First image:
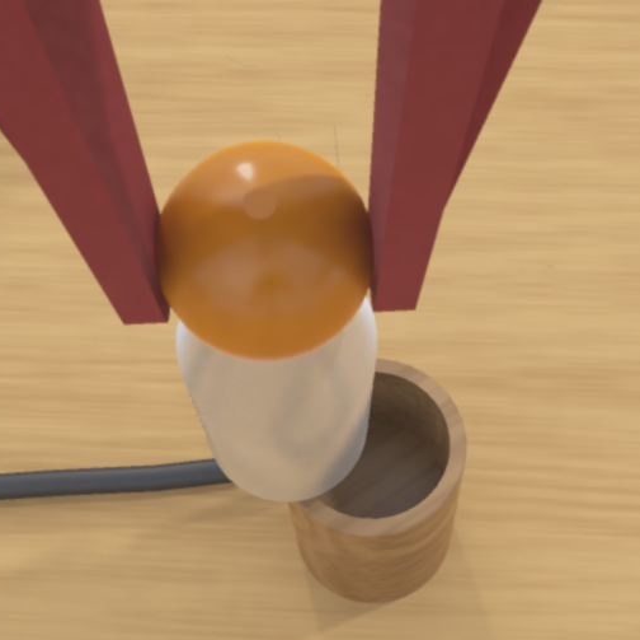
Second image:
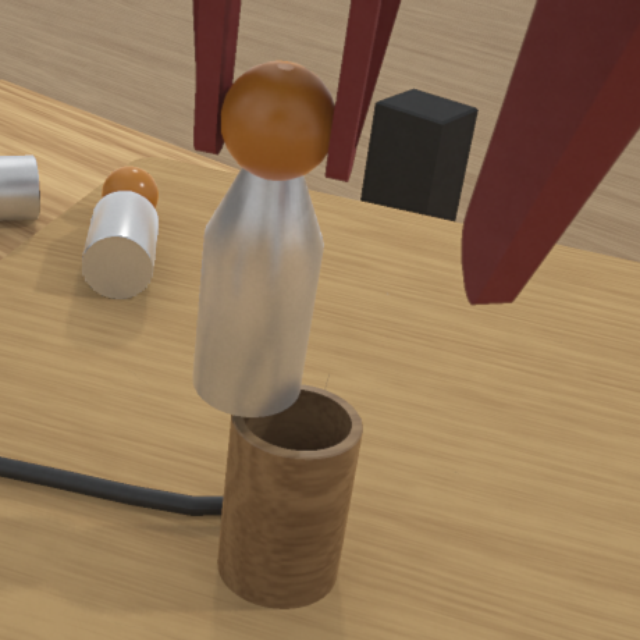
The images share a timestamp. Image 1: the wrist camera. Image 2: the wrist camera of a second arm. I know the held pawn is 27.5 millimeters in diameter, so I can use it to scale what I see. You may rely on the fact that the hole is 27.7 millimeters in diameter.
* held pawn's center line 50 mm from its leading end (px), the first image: (274, 320)
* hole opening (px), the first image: (371, 443)
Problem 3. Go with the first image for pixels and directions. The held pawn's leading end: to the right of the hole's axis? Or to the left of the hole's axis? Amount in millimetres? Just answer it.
left, 14.2 mm
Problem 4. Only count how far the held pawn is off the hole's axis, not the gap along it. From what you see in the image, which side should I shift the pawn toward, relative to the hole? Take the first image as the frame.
The right
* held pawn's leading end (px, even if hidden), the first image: (287, 423)
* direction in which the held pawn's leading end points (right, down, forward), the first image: [-0.02, 0.30, 0.95]
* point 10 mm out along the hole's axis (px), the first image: (371, 421)
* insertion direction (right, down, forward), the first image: [0.03, 0.41, 0.91]
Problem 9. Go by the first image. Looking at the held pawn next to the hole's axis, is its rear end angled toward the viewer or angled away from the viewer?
toward
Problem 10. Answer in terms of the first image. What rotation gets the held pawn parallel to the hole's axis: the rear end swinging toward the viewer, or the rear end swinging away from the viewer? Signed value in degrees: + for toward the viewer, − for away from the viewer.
-6.8
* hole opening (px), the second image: (297, 418)
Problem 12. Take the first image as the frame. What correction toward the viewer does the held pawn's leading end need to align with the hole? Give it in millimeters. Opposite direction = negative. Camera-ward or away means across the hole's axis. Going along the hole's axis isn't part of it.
2.9
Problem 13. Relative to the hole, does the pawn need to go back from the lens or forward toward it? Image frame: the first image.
Forward toward the lens, 2.9 mm.
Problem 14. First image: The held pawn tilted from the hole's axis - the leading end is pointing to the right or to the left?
left
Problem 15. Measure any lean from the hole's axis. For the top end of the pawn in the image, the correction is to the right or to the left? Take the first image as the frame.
left
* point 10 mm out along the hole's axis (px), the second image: (302, 385)
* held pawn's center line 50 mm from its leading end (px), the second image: (267, 211)
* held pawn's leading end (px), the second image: (246, 382)
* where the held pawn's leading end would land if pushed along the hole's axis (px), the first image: (289, 436)
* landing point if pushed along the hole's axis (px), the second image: (244, 402)
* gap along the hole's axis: 6.1 mm
